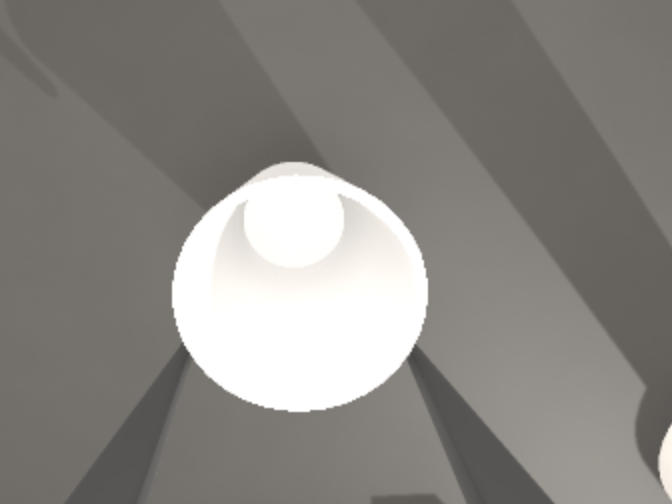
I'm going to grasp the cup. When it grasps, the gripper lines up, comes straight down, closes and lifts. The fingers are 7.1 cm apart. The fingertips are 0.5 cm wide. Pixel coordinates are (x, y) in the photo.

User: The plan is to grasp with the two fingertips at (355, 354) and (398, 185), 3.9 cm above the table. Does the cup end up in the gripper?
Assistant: No.
